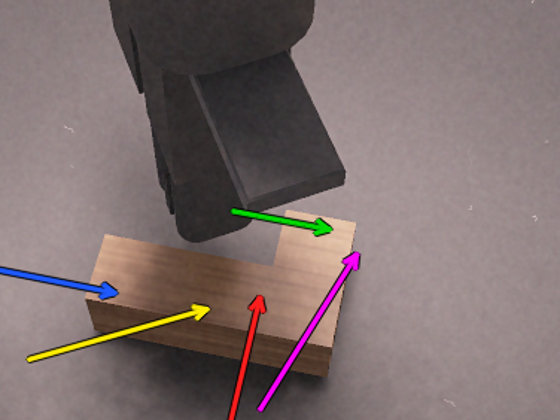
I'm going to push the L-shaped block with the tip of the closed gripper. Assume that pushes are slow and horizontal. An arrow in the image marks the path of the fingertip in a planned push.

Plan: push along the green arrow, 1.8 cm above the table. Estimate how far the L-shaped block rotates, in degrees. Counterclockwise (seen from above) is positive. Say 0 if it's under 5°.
-35

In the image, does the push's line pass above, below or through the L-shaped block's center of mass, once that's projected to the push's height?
Above it

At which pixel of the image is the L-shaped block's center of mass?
(237, 296)

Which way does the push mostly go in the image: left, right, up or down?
right

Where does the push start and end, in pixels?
From (233, 211) to (328, 229)
